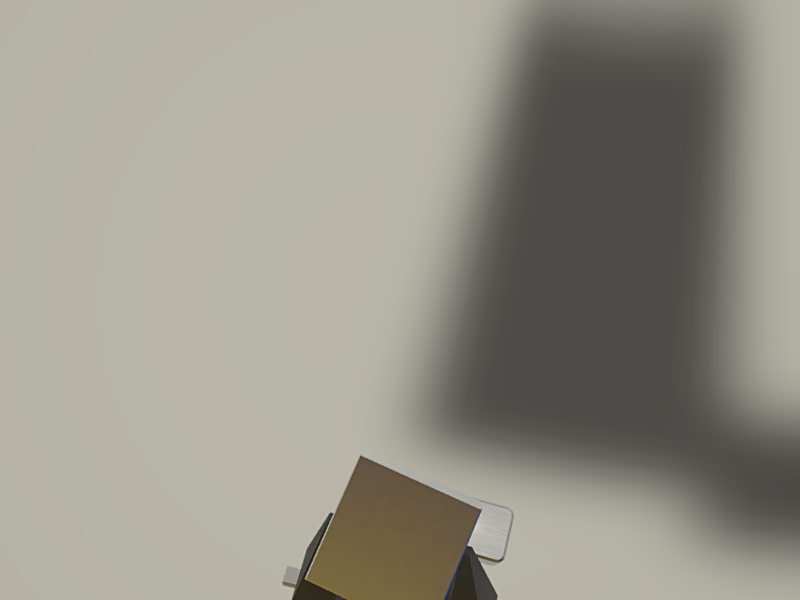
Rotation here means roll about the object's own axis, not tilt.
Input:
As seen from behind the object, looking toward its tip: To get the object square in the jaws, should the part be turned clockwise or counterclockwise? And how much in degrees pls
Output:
11° clockwise
